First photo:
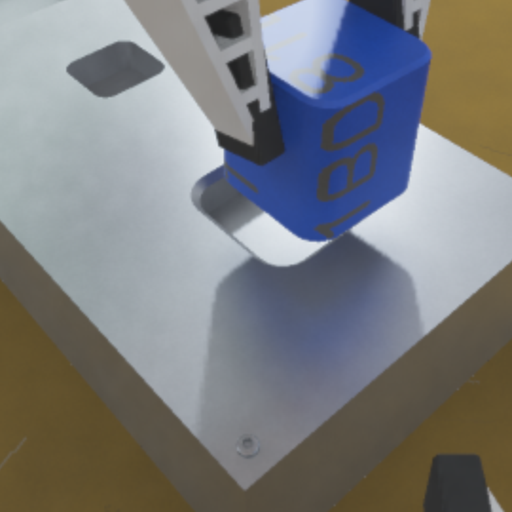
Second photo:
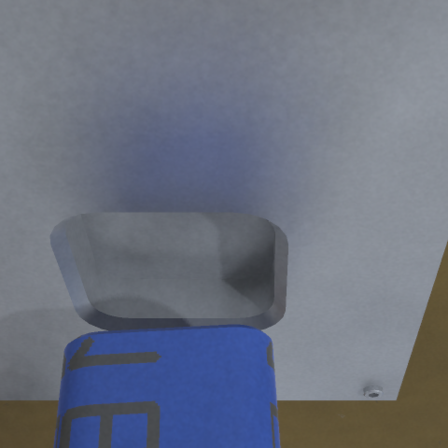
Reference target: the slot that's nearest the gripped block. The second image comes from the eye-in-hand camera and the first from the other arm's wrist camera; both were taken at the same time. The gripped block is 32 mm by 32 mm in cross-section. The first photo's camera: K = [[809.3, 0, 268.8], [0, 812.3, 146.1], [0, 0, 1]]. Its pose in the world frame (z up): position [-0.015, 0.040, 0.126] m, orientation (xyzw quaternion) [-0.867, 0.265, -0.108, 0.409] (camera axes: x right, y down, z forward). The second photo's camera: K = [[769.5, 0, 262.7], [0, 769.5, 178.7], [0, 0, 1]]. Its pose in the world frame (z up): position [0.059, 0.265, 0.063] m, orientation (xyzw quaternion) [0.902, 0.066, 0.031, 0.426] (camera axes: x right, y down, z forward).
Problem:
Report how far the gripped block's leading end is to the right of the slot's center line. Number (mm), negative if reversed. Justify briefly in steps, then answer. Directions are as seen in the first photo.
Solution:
Leading end at (315, 179), slot at (285, 193)
Gap along the axis ≈ 11.3 mm
Pushed straight in, it lands at (315, 216)
Its miss has a component of 29.4 px to the right
Scale that way ≈ 4.34 px/mm
Offset = 29.4 / 4.34 = 6.8 mm
=> 6.8
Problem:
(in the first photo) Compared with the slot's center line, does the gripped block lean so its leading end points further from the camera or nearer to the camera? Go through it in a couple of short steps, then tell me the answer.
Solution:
If it were straight, the gripped block would be seen about 48° from end-on
It's seen about 49° from end-on
Its tail end leans 49 - 48 = 1° further from the camera, so its leading end points nearer to the camera
=> Nearer
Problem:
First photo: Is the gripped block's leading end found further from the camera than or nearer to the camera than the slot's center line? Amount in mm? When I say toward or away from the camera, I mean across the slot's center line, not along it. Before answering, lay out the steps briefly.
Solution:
The first photo: leading end at (315, 179), slot at (285, 193)
The second photo: leading end at (175, 370), slot at (175, 279)
Let g be the gap along the axis, d the offset away from the first photo's camera, and s the offset to the right in the first photo
s ≈ 6.8 mm
In the first photo it looks 3.0 mm out along the axis: 0.73 g + 0.69 d - 0.02 s = 3.0
In the second photo it looks 14.8 mm out along the axis: 0.85 g - 0.43 d + 0.31 s = 14.8
Solving: g = 11.2 mm, d = -7.3 mm
=> Nearer, 7.3 mm
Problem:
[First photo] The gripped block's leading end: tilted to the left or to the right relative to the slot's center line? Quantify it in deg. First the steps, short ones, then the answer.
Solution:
Leading end at (315, 179)
30 mm back along its center line: (325, 62)
If it were straight, that would be at (316, 64)
The difference has a component of 8.6 px to the right
At about 5.15 px/mm, that's 8.6 / 5.15 = 1.7 mm
Its tail end leans asin(1.7 / 30) = 3° that way, so its leading end points to the left
=> Left, 3°
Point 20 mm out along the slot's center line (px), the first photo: (284, 126)
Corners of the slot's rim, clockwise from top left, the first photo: (187, 192), (289, 131), (385, 195), (281, 269)
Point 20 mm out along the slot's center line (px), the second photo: (165, 395)
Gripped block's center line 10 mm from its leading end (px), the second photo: (174, 430)
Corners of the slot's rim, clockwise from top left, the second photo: (55, 220), (276, 220), (273, 327), (92, 327)
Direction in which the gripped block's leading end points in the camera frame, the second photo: [-0.06, -0.78, 0.62]
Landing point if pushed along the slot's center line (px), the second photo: (179, 310)
